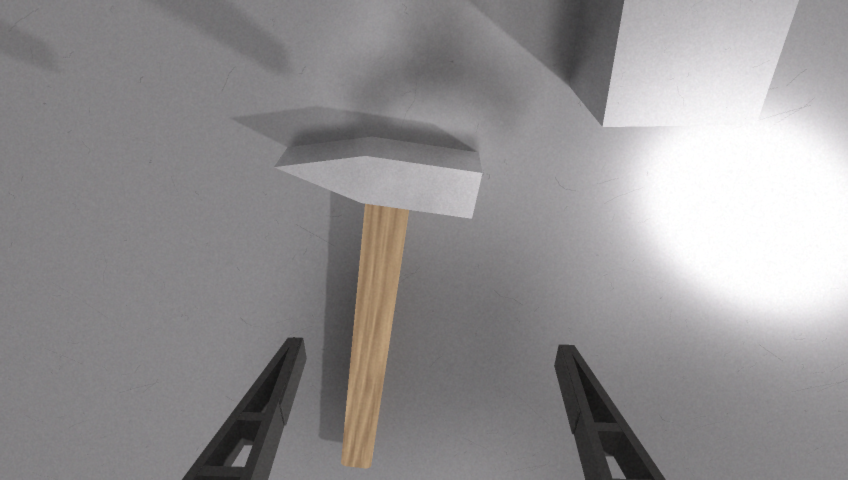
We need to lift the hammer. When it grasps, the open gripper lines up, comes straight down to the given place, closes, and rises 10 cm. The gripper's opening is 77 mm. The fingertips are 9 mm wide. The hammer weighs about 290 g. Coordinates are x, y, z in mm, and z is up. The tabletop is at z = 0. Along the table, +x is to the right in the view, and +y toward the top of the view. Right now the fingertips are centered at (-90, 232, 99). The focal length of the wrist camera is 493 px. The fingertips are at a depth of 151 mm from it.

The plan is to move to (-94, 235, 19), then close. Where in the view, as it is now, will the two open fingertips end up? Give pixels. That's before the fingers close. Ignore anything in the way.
(337, 213) and (511, 217)

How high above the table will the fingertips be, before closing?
19 mm

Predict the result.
A finger catches its edge, and pushes it aside.

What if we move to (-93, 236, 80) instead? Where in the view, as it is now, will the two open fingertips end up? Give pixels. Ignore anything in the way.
(307, 298) and (537, 304)

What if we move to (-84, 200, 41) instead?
(357, 305) and (532, 310)

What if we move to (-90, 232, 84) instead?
(315, 316) and (547, 322)

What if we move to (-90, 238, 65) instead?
(325, 269) and (539, 274)
